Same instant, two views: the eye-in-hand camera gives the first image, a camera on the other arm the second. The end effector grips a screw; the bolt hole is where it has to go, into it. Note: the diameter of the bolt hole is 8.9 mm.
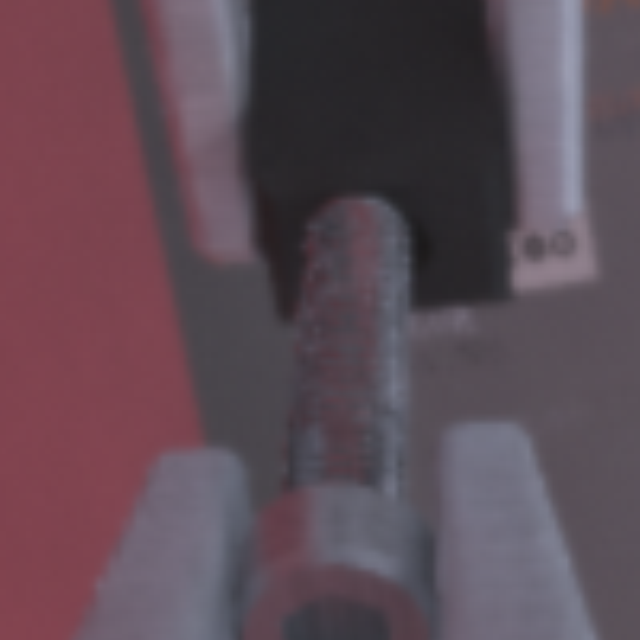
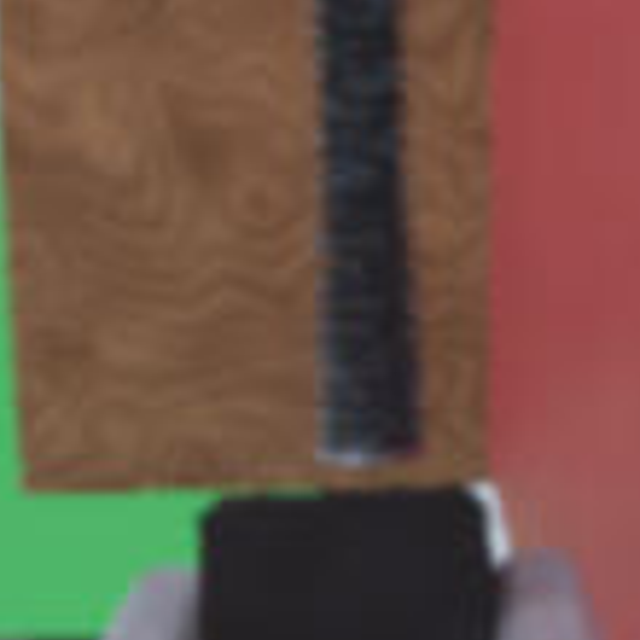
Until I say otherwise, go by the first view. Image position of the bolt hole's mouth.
[374, 250]
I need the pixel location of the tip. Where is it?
[357, 239]
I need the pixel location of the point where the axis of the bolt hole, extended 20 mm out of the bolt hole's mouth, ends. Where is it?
[385, 445]
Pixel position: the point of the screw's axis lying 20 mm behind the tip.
[350, 369]
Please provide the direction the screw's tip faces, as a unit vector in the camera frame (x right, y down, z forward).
[0.00, -0.45, 0.90]
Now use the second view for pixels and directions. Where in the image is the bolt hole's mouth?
[363, 502]
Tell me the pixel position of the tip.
[373, 456]
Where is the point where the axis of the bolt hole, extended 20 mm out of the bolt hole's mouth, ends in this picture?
[353, 223]
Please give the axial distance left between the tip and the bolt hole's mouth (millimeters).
2.6
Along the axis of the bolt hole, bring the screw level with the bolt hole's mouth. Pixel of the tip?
[375, 493]
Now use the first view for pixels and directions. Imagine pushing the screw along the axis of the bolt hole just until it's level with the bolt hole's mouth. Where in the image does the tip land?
[356, 215]
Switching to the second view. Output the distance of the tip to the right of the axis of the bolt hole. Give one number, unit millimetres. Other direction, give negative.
0.8
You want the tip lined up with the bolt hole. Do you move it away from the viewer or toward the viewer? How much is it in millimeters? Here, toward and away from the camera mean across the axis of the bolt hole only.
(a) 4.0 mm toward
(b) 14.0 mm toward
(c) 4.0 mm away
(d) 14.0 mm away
c
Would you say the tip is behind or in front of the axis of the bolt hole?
in front
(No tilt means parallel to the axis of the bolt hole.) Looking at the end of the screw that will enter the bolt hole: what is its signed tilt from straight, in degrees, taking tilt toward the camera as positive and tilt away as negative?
-18°
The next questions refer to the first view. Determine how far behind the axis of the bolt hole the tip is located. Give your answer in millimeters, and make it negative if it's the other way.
-3.9
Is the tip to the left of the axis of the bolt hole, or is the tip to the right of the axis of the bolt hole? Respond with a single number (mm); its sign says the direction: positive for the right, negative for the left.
-1.3
